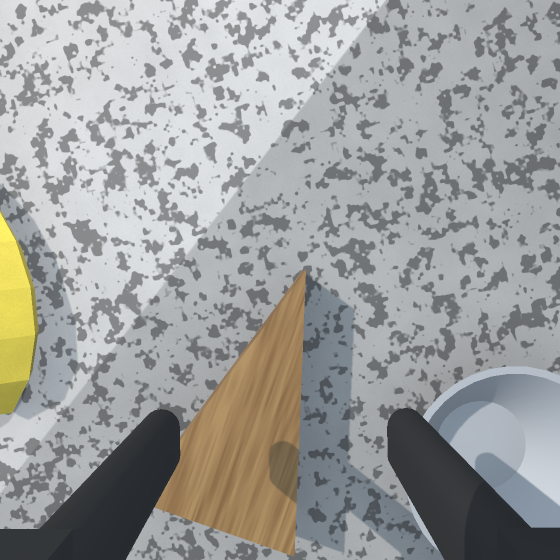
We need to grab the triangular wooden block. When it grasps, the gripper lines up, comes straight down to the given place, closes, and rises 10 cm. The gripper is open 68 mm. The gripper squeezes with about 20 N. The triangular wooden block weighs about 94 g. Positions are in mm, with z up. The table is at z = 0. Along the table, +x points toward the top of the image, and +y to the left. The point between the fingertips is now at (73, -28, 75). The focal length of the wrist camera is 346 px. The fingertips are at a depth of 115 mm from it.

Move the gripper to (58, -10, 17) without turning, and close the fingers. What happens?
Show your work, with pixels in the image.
Open fingertips: (179, 413) and (315, 413)
Their height above the table: 17 mm
Way in: clear.
The fingers overlap it by 15 mm from their tips.
Width at the pads: 54 mm
Once gripped, the pads press on it about 15° from head-on.
Weight: about 94 g
Center of mass: (248, 428), 8 mm horizontally from the middle of where it's gripped
The pads can hold that.
Answer: It's held firmly, and lifts cleanly.

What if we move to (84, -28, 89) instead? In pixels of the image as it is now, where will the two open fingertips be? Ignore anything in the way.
(168, 424) and (399, 422)

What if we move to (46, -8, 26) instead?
(169, 445) and (311, 444)

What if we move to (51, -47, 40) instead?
(248, 450) and (404, 450)

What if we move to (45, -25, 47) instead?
(193, 475) and (357, 474)

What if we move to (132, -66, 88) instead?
(295, 263) and (528, 261)

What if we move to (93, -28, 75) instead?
(181, 380) and (386, 379)

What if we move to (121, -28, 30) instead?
(209, 290) and (357, 289)
